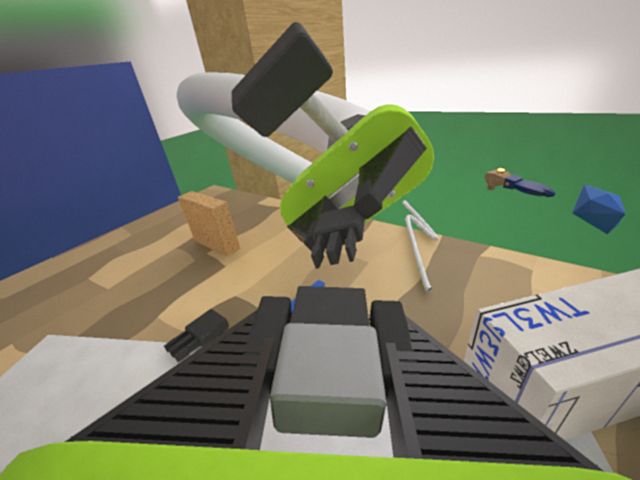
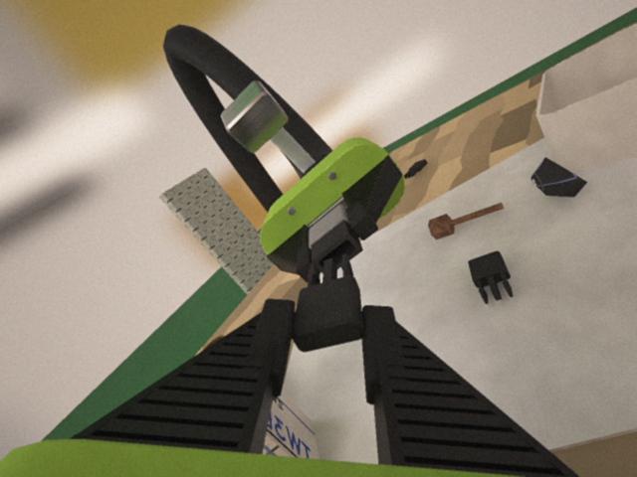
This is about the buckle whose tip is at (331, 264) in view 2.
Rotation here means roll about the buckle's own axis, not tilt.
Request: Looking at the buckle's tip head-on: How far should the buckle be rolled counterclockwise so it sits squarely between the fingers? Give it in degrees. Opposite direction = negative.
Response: 23

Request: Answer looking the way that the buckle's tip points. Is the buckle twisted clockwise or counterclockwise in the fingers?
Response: counterclockwise

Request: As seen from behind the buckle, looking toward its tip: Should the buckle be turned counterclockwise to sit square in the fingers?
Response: no

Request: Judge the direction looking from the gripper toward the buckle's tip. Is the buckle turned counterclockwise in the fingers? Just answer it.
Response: yes
